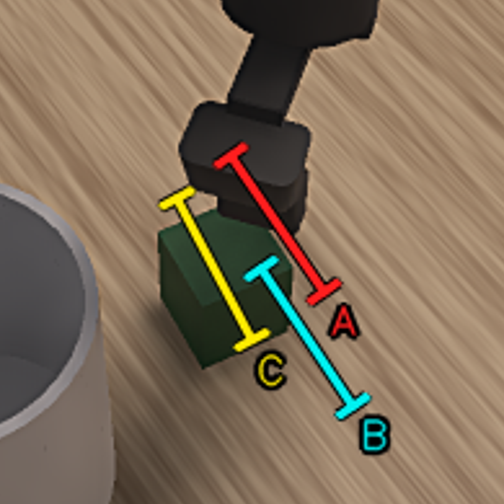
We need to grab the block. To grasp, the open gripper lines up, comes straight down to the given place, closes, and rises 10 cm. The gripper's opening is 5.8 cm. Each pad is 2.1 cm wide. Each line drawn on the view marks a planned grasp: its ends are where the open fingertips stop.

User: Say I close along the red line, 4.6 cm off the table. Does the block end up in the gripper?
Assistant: No
